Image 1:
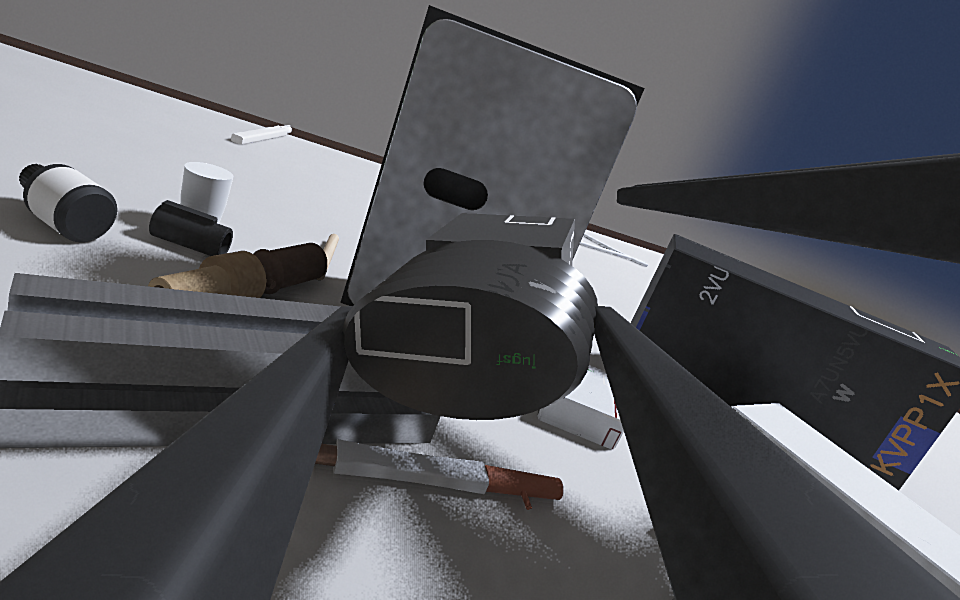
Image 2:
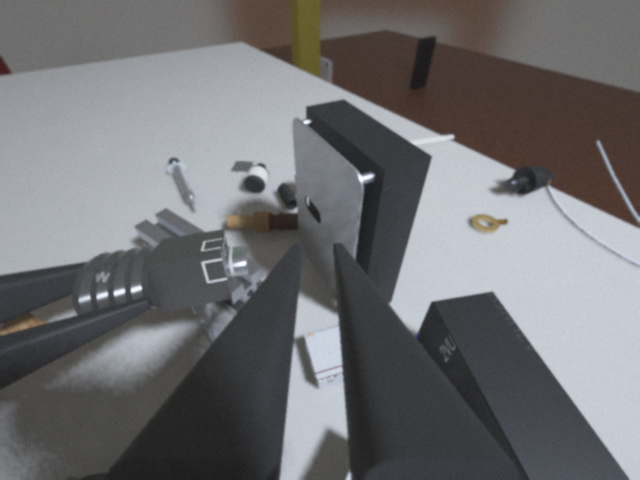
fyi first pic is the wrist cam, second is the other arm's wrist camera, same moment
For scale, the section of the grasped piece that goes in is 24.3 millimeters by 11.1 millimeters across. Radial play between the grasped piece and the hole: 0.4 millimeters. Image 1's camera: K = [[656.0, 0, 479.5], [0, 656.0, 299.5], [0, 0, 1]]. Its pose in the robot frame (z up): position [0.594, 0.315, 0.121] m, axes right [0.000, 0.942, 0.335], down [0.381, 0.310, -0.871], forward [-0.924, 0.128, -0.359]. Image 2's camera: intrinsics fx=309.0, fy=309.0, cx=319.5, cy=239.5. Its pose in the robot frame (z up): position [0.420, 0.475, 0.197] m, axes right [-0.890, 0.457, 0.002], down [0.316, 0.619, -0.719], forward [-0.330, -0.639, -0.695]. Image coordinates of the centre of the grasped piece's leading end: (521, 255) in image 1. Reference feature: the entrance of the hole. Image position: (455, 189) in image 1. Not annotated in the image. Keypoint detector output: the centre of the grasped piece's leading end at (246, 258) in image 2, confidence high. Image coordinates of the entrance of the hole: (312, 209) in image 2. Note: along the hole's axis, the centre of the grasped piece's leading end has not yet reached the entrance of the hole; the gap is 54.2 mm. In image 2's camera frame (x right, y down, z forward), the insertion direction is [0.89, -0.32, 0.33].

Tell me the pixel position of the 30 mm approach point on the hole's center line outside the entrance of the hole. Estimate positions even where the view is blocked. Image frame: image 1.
(452, 209)

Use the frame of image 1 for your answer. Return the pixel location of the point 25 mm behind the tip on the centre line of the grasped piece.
(507, 277)

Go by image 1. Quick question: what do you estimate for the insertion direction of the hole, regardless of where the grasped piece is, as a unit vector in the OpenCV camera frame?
[0.00, -0.38, 0.92]

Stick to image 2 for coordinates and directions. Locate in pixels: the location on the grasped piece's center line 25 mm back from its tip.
(201, 266)

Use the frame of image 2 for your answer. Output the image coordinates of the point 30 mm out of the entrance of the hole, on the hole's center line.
(271, 222)

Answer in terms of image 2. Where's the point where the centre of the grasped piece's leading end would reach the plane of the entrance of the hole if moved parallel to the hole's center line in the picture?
(328, 230)

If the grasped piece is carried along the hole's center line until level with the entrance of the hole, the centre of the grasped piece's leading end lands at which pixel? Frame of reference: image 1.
(513, 210)

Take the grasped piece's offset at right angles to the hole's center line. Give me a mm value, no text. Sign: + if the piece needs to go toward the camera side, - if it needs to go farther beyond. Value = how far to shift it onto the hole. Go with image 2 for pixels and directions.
-16.8

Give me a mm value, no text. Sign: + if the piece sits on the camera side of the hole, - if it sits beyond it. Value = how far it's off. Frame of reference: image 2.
16.8

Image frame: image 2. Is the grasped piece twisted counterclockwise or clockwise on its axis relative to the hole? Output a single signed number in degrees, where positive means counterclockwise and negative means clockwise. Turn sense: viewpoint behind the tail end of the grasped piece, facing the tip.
20

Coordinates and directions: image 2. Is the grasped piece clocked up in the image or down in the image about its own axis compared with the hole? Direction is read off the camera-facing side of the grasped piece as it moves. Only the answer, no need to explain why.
up

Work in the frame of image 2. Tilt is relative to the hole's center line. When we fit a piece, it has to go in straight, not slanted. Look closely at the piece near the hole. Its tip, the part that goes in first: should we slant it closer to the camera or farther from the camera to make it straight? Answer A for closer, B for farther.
B

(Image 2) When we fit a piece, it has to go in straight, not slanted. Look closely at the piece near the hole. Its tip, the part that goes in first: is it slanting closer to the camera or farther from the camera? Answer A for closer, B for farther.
A

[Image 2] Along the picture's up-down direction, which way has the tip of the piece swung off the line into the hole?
Downward

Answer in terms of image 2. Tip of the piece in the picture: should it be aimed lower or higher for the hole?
higher

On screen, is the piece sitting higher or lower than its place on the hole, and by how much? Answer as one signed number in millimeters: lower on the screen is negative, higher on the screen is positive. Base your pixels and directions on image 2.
-16.4 mm

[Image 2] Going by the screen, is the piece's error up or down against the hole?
The error is down on the screen.

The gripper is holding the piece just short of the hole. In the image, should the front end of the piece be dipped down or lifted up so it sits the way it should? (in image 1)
up
